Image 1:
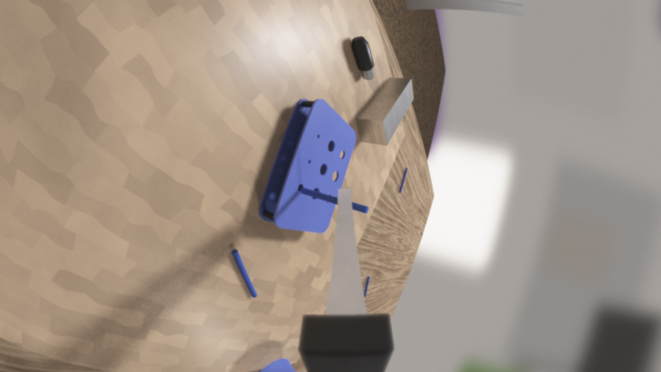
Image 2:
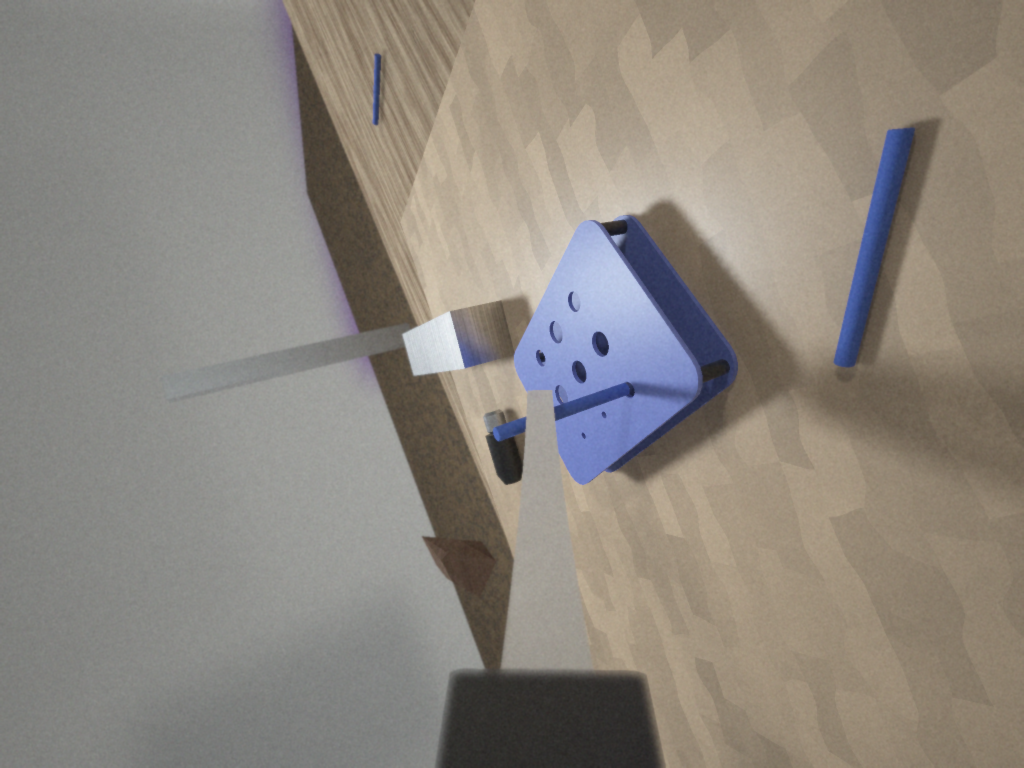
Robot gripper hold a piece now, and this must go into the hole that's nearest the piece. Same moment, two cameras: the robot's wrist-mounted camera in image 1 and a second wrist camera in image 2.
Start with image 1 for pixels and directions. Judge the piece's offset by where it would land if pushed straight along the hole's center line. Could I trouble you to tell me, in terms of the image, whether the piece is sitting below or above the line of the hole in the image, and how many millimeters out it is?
Below, 1 mm
